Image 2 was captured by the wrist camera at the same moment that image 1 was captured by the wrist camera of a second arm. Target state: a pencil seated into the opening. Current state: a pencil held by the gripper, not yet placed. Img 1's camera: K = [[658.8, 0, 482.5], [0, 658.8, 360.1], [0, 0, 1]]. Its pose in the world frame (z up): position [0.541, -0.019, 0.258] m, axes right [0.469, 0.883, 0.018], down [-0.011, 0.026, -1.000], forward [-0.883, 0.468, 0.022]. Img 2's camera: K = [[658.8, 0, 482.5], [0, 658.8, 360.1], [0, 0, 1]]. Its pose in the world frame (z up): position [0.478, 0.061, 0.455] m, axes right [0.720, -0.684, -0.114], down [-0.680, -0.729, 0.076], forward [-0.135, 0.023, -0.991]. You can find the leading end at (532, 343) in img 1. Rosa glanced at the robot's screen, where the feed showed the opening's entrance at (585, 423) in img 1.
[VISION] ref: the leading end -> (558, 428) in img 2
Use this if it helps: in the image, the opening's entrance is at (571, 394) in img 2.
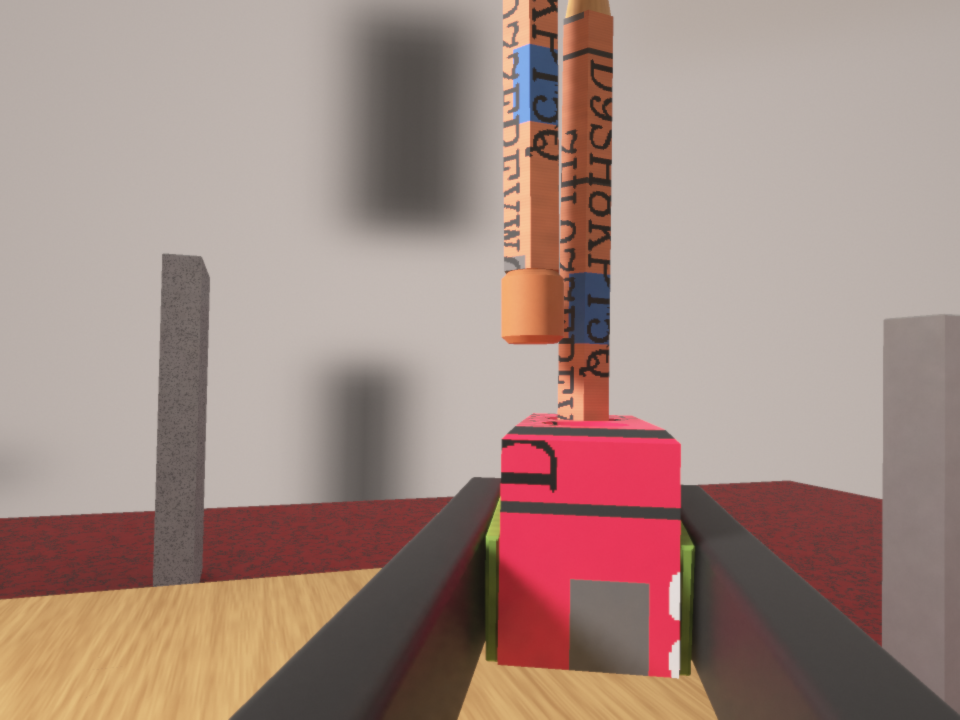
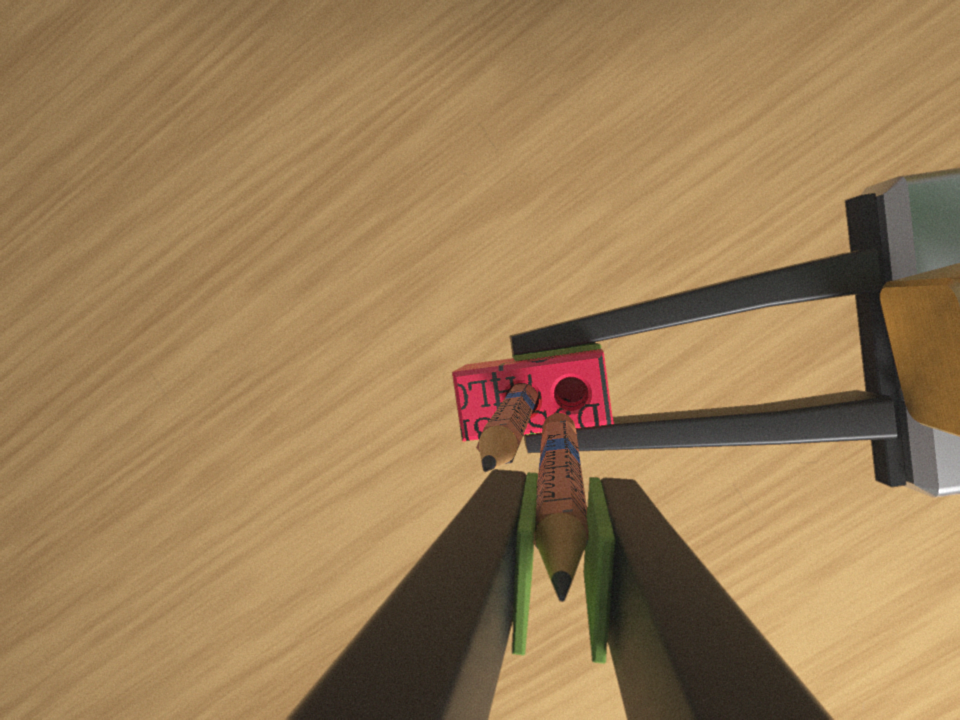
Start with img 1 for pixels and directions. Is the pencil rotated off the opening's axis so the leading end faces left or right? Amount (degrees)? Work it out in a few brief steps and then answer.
Leading end at (532, 343)
50 mm back along its center line: (530, 24)
If it were straight, that would be at (537, 27)
The difference has a component of 6.8 px left
At about 6.37 px/mm, that's 6.8 / 6.37 = 1.1 mm
Its tail end leans asin(1.1 / 50) = 1° that way, so its leading end points right
=> Right, 1°
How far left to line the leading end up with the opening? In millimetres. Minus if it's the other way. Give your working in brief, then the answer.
Leading end at (532, 343), opening at (585, 423)
Gap along the axis ≈ 12.0 mm
Pushed straight in, it lands at (531, 420)
Its miss has a component of 53.6 px left
Scale that way ≈ 6.71 px/mm
Offset = 53.6 / 6.71 = 8.0 mm
=> -8.0
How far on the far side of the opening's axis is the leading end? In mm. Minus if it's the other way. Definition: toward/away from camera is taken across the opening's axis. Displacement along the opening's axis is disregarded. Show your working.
Leading end at (532, 343), opening at (585, 423)
Gap along the axis ≈ 12.0 mm
Pushed straight in, it lands at (531, 420)
Its miss has a component of 1.6 px to the far side
Scale that way ≈ 0.34 px/mm
Offset = 1.6 / 0.34 = 4.7 mm
=> 4.7
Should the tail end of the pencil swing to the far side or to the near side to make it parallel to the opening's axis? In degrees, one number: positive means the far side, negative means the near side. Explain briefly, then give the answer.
If it were straight, the pencil would be seen about 94° from end-on
It's seen about 93° from end-on
Its tail end leans 94 - 93 = 1° to the near side, so its leading end points to the far side
=> 1
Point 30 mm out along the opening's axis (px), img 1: (587, 219)
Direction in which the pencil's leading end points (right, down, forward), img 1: [0.00, 1.00, -0.02]
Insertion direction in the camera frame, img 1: [-0.02, 1.00, -0.04]
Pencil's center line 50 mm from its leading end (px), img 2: (559, 474)
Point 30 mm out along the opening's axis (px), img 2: (571, 408)
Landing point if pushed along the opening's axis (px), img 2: (559, 421)
